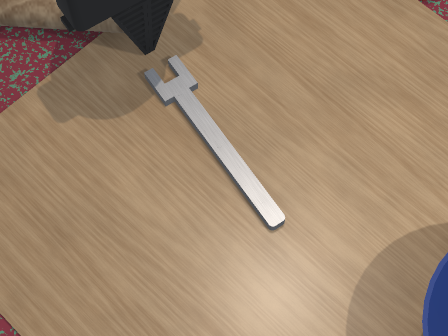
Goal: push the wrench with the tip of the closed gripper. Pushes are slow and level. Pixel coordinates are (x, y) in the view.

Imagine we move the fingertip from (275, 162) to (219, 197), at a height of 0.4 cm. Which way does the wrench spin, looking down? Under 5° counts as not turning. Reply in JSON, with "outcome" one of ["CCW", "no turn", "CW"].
{"outcome": "CW"}
